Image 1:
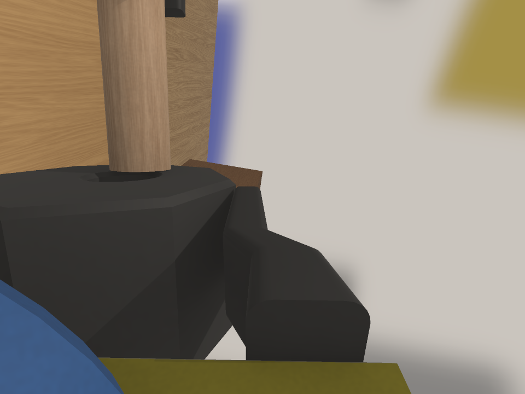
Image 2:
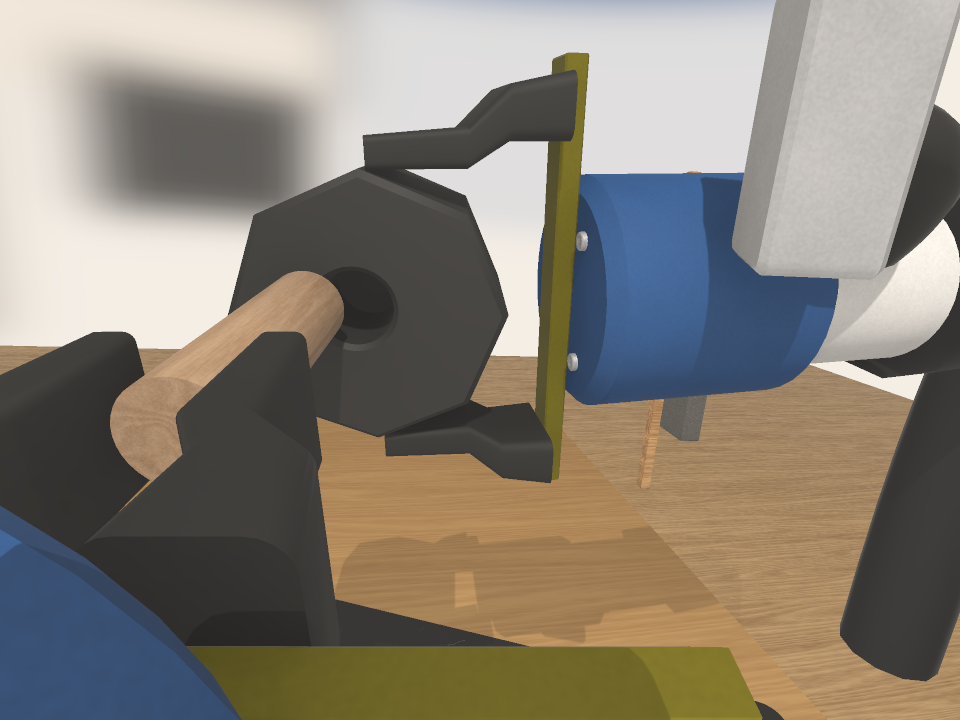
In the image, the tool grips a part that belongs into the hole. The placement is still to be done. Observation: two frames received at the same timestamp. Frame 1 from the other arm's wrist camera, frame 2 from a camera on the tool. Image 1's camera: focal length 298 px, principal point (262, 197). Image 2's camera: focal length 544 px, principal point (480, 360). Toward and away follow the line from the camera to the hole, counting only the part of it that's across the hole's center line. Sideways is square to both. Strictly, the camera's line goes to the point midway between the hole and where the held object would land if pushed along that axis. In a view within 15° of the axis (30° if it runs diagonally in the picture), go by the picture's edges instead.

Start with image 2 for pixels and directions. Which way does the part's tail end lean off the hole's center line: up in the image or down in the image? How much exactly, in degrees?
0 deg
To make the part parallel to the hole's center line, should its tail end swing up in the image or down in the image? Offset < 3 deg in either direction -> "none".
none
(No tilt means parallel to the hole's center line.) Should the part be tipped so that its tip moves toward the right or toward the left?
Its tip should move toward the left.
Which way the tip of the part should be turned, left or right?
It should be turned to the left.
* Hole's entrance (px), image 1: (122, 175)
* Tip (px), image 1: (141, 169)
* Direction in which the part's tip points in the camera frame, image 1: [-0.02, 0.98, 0.18]
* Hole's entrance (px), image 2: (354, 310)
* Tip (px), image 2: (306, 307)
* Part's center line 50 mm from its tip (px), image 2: (215, 399)
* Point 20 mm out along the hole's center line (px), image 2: (337, 338)
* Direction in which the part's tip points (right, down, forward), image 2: [0.00, -0.38, 0.92]
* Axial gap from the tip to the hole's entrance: 0.4 mm
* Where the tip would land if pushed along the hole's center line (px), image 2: (306, 307)
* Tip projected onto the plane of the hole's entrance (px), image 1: (141, 170)
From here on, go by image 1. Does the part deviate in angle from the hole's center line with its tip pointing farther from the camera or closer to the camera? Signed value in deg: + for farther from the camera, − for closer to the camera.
-2
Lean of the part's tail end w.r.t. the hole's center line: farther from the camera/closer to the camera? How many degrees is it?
Farther, 2 deg
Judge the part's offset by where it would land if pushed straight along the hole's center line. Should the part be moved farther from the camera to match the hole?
No
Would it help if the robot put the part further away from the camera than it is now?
No
